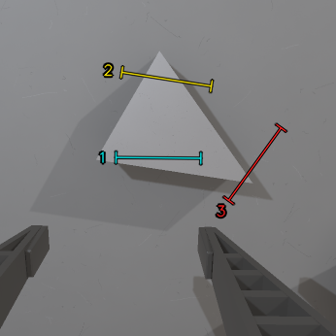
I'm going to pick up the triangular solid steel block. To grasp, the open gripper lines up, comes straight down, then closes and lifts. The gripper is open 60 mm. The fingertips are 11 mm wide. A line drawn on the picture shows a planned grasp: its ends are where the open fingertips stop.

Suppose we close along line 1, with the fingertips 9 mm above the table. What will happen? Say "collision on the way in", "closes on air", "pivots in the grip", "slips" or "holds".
collision on the way in
